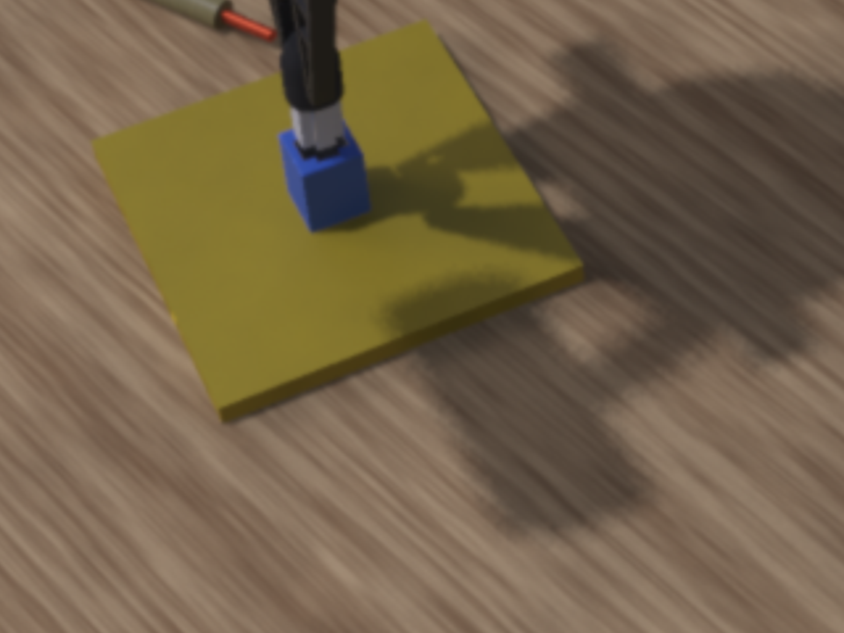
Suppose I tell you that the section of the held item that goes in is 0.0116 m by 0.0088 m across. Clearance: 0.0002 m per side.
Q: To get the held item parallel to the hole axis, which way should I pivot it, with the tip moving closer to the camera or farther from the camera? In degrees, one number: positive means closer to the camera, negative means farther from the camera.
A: -2.6

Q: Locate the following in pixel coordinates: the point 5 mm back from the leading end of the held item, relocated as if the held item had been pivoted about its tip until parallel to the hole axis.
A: (317, 121)

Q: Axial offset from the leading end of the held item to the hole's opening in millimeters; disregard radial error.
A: 3.3 mm

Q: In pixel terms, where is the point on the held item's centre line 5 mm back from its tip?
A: (317, 120)

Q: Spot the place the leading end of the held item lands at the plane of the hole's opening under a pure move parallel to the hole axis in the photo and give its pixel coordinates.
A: (320, 142)

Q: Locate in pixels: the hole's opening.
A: (320, 143)

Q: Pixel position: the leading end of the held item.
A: (319, 134)
